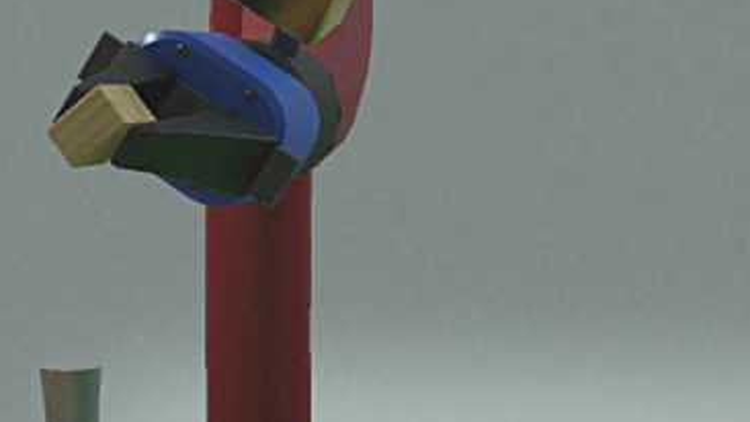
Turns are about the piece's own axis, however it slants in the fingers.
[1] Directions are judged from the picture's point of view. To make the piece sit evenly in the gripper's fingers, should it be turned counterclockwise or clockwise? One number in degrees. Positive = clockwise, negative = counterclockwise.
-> -19

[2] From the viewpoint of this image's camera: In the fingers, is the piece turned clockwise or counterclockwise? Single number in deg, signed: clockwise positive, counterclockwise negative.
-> 19

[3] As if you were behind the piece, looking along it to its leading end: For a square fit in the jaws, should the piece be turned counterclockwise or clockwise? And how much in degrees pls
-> Clockwise, 19°

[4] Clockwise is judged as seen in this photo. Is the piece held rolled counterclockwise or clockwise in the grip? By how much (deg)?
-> Clockwise, 19°
